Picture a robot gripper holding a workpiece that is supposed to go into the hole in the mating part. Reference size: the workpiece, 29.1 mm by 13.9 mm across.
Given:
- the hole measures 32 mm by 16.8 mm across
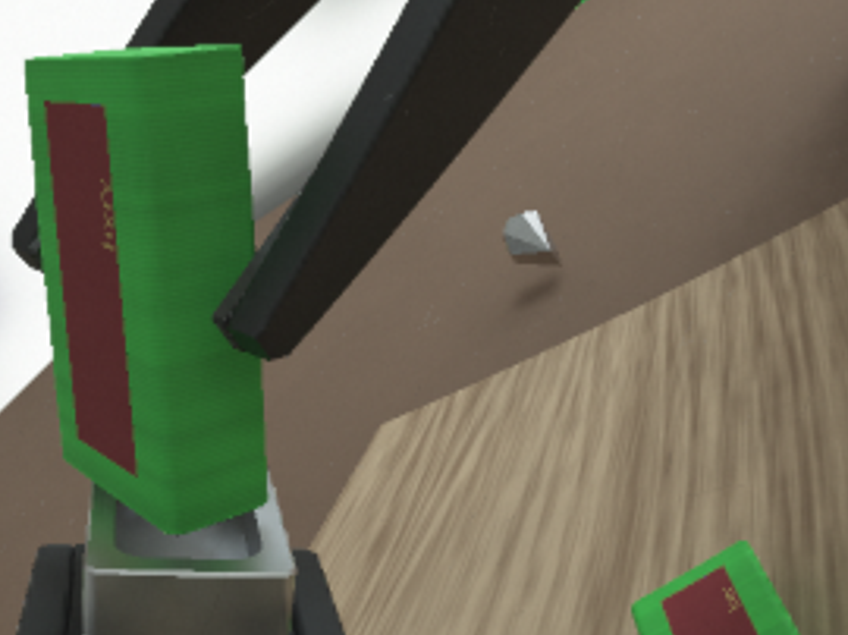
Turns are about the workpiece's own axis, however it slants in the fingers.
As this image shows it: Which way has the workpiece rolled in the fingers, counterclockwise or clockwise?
Clockwise
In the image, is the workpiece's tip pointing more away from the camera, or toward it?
Away
